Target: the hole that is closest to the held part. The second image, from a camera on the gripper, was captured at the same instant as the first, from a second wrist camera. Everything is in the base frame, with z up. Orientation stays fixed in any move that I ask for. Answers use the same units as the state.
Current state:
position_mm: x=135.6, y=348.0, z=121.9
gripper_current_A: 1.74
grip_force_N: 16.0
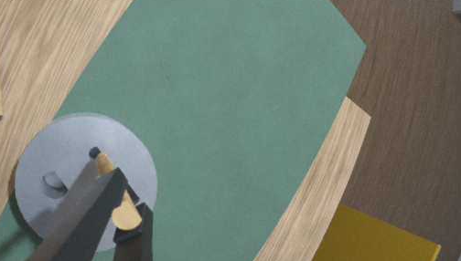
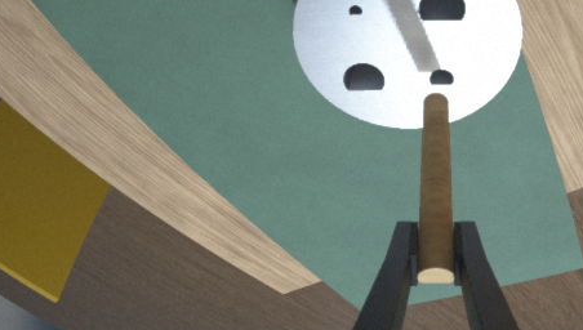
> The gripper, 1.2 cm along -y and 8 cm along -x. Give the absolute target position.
x=55.6, y=336.0, z=121.9
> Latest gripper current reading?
1.74 A
